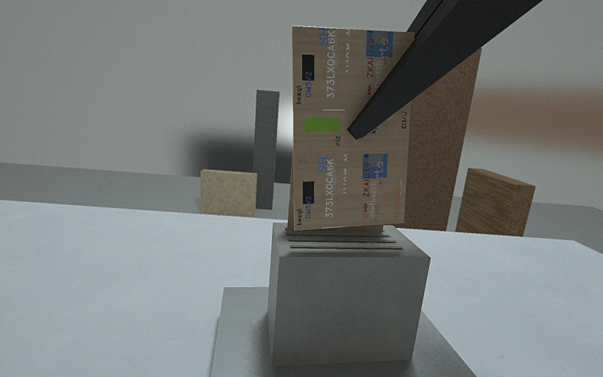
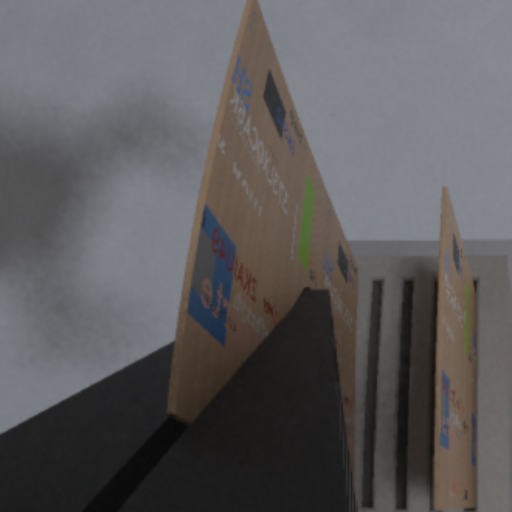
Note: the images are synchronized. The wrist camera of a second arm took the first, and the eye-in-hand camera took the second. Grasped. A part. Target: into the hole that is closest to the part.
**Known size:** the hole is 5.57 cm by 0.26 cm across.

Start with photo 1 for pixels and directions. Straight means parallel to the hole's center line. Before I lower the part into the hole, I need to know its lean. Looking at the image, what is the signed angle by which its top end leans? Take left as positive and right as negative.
5°
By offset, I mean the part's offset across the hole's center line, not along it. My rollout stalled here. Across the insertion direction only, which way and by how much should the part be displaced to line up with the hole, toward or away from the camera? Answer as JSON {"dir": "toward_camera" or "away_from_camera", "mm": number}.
{"dir": "away_from_camera", "mm": 1.3}
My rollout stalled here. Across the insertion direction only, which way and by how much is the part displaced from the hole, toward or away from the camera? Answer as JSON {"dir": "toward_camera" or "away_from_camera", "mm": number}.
{"dir": "toward_camera", "mm": 1.3}
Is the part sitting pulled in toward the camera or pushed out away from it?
Pulled in toward the camera, 1.3 mm.
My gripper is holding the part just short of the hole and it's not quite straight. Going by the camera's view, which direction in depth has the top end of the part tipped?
Away from the camera
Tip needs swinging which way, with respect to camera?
Away from the camera.
